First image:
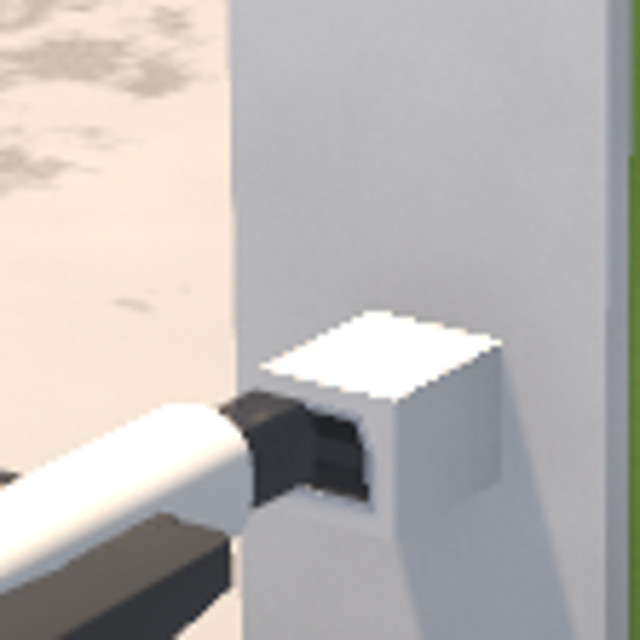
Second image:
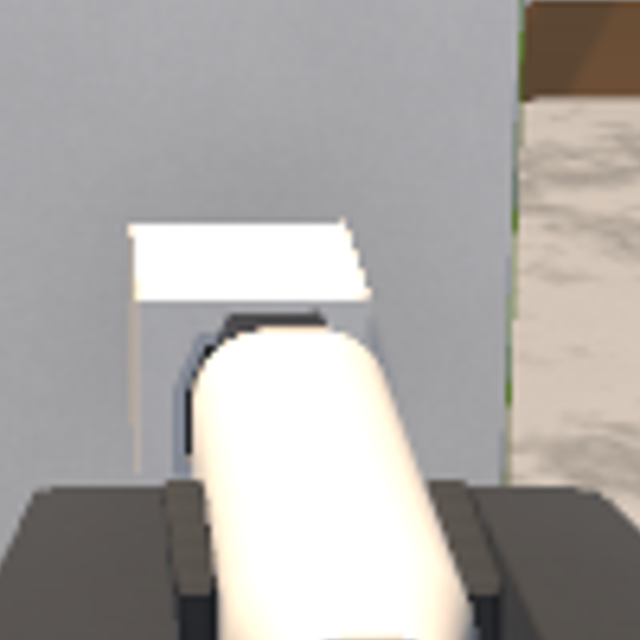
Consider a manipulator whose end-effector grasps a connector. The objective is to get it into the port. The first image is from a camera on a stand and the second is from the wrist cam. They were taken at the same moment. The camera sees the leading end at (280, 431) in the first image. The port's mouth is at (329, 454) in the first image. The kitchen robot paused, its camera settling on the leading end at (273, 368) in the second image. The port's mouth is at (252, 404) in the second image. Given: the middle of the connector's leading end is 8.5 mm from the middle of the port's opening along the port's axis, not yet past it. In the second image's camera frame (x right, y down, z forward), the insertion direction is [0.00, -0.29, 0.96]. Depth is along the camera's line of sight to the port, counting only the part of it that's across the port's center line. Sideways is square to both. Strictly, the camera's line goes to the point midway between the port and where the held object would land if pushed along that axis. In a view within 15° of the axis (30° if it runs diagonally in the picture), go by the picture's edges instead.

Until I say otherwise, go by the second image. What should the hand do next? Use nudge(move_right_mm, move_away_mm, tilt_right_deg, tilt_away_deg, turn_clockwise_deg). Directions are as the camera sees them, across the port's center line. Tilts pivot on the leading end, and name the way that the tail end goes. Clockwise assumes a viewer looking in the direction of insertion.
nudge(-1.7, 5.1, -1, 1, 0)
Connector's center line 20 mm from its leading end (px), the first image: (151, 497)
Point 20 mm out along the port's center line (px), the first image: (201, 524)
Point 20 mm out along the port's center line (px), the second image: (273, 520)
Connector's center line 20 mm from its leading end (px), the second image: (301, 478)
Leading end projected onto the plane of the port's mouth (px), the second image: (264, 324)
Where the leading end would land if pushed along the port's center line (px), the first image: (334, 402)
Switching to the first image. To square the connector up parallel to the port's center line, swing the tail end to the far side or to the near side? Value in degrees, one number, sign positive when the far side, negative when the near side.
1
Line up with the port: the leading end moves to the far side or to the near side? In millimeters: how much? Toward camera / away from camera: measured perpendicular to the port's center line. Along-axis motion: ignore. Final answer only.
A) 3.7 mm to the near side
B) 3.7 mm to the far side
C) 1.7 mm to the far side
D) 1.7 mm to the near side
B
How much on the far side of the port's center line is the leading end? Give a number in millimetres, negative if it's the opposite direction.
-3.7
